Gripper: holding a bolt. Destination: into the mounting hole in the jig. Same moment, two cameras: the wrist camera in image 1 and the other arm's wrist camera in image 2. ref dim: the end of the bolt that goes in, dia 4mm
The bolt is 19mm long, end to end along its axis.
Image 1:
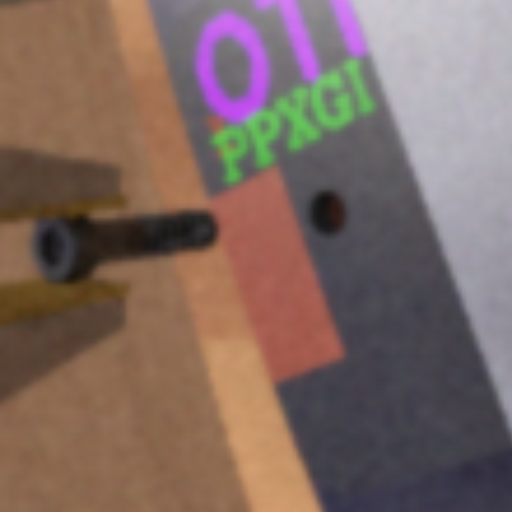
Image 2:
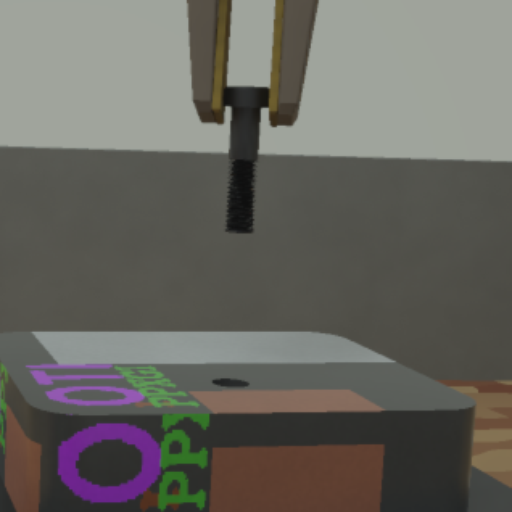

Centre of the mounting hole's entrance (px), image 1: [327, 213]
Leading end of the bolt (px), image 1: [204, 229]
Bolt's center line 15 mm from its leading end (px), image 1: [88, 243]
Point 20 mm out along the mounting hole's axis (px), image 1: [206, 228]
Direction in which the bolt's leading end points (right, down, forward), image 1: [0.48, 0.01, 0.88]
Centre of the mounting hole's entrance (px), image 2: [230, 382]
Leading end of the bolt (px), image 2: [239, 231]
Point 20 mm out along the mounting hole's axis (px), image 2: [238, 235]
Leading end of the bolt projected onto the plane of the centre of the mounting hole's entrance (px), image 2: [231, 382]
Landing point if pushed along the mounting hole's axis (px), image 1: [329, 213]
